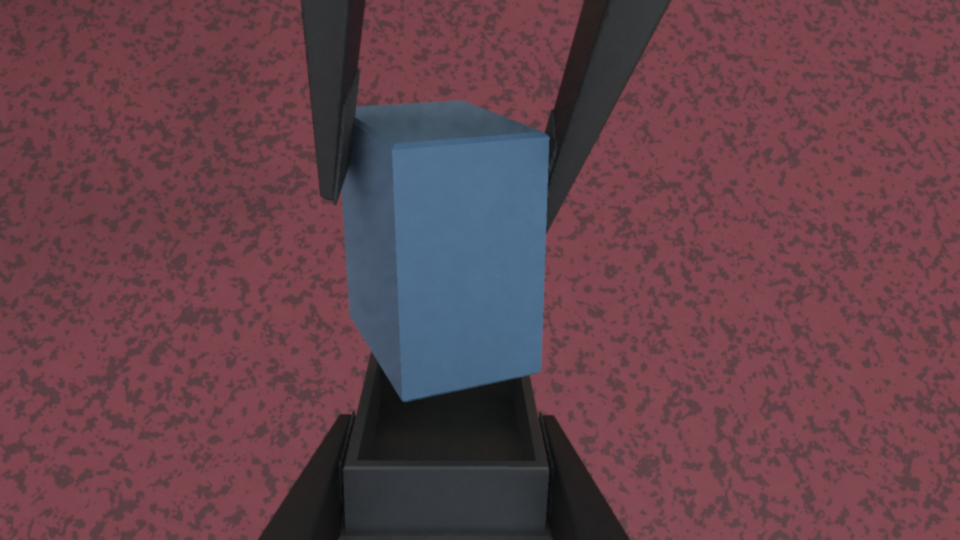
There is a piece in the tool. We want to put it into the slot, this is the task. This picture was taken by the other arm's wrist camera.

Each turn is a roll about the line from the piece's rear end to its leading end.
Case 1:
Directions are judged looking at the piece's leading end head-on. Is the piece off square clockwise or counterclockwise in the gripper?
clockwise
